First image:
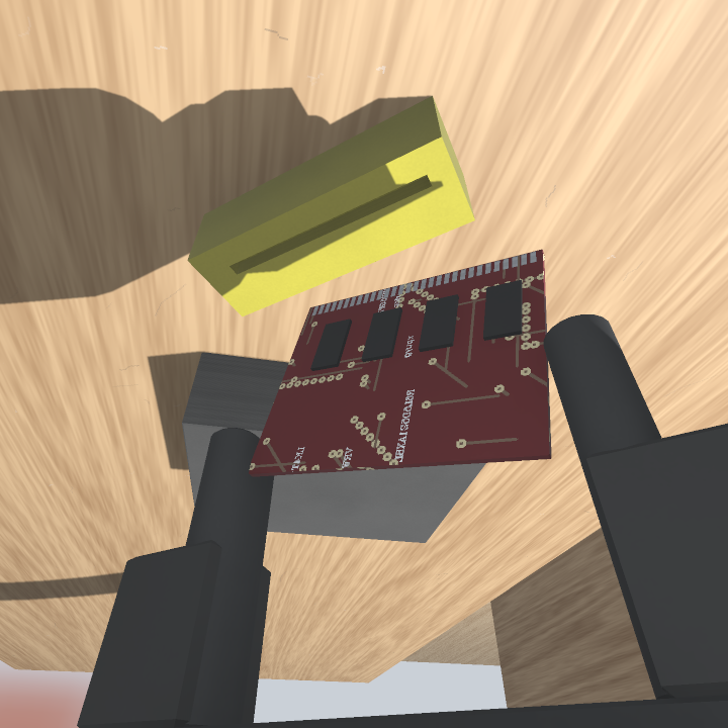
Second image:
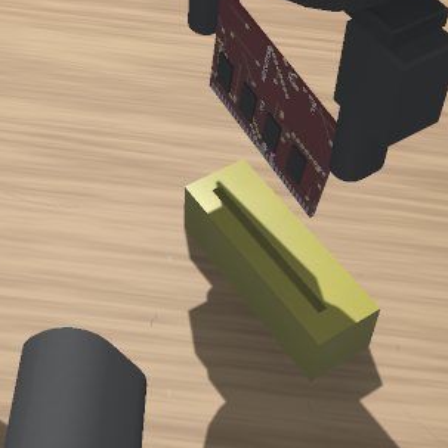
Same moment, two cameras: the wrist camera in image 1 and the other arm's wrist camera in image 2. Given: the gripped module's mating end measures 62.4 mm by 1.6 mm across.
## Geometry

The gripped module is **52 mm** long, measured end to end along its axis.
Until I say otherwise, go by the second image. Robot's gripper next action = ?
Swing the gripped module's tail end 4.2 degrees to the left and 10.9 degrees further from the camera, pivoting on its leading end. Move the gripped module 6.3 mm to the right and 23.2 mm nearer to the camera. Then push it straight in.
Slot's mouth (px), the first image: [323, 229]
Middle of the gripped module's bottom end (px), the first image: [414, 283]
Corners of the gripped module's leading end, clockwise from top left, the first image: [313, 306], [537, 249], [539, 255], [316, 310]
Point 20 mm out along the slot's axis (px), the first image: [319, 274]
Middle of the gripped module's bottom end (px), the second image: [259, 149]
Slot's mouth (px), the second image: [266, 246]
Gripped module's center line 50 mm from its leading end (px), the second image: [280, 60]
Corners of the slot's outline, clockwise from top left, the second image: [211, 190], [220, 186], [327, 308], [318, 313]
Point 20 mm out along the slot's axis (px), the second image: [271, 210]
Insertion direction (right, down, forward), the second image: [-0.06, 0.63, 0.78]
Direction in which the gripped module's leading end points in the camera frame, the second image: [-0.12, 0.46, 0.88]
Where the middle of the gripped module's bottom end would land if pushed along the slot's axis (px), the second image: [255, 195]
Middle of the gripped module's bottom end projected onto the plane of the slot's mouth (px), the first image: [408, 226]
